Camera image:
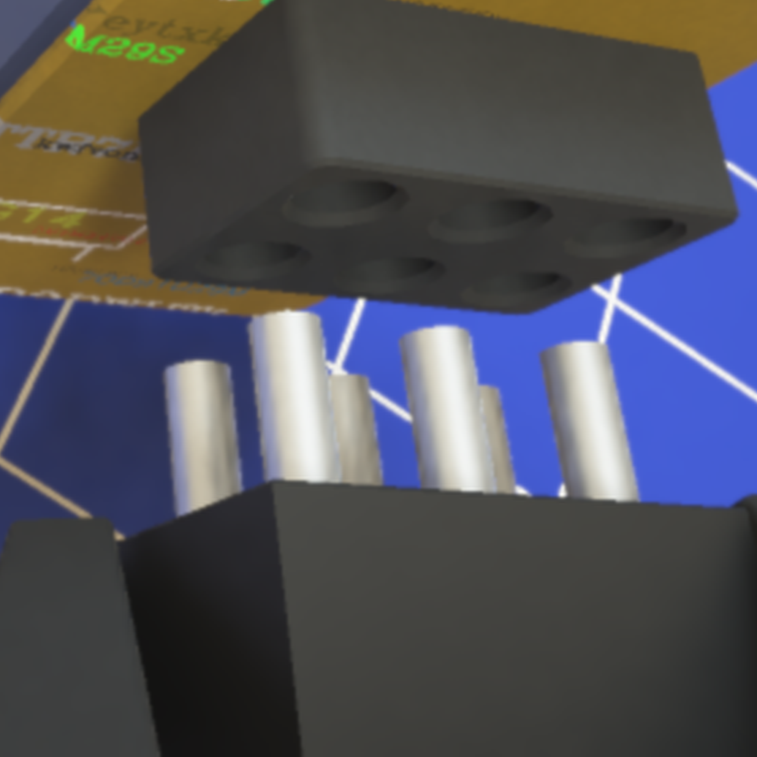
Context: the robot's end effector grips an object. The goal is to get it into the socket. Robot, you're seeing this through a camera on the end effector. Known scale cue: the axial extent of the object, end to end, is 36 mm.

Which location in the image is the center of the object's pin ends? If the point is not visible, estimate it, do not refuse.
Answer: [383, 360]
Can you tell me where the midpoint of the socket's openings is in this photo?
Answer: [437, 250]
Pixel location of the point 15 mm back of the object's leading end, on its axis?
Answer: [414, 573]
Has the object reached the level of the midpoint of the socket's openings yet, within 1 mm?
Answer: No
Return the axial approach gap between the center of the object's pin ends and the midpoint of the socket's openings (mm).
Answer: 7.8
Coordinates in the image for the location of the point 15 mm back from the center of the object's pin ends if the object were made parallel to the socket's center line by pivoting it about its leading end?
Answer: [415, 573]
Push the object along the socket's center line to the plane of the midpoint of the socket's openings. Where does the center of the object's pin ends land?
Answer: [367, 259]
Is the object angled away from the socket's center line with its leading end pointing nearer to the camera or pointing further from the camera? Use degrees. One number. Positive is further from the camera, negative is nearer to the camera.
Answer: 0
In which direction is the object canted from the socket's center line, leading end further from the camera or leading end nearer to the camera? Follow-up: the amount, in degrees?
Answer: 0°
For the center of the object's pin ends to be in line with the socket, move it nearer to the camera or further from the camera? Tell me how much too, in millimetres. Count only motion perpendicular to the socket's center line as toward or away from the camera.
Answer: 0.1 mm nearer
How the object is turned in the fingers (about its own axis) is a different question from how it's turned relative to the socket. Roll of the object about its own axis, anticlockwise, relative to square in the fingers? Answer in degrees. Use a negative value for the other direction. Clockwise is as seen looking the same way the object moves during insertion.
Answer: -23
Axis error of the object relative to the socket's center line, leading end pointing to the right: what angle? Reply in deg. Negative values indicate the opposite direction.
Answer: 0
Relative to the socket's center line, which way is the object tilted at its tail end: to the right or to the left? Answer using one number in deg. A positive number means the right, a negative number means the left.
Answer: 0
